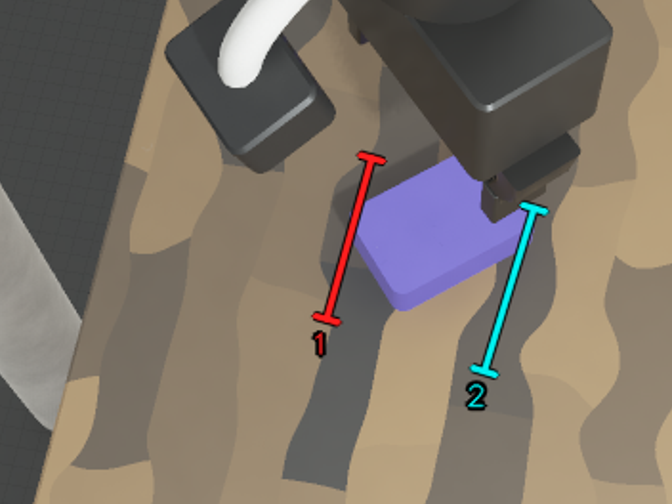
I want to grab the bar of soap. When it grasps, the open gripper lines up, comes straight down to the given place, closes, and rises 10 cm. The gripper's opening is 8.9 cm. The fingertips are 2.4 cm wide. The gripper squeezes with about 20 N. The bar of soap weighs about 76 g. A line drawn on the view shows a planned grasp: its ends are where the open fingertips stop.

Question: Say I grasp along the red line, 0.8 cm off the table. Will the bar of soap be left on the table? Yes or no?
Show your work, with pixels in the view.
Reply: Open fingertips: (326, 319) and (371, 158)
Way in: clear.
The fingers overlap it by 1.6 cm from their tips.
They meet a corner or a slope.
That's too steep for friction to hold.
Answer: Yes
